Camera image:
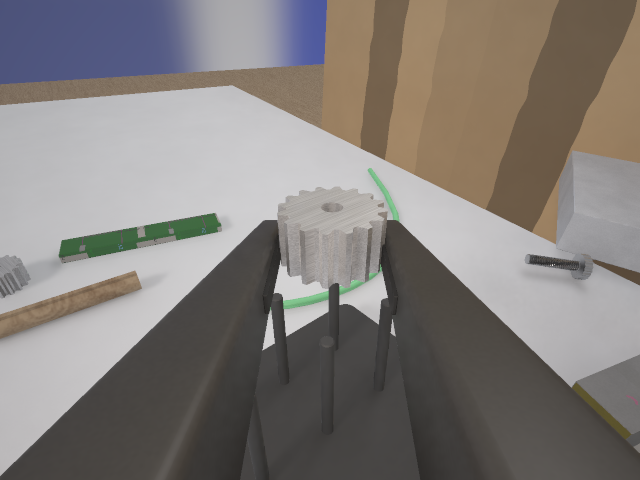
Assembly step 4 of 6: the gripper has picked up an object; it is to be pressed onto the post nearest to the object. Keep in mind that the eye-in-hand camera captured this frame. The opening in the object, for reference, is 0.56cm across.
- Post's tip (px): (327, 340)
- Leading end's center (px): (331, 257)
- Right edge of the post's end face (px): (333, 340)
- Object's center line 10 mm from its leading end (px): (331, 224)
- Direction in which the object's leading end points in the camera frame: [0.01, 0.86, 0.51]
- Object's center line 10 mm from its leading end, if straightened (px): (331, 224)
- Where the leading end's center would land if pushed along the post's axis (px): (331, 353)
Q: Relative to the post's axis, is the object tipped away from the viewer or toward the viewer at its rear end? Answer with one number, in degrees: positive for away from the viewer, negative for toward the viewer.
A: 0
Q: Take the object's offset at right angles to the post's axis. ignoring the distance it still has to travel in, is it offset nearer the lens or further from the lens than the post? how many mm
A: nearer the lens, 5.5 mm
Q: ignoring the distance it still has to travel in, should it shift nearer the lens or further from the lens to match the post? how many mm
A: further from the lens, 5.5 mm
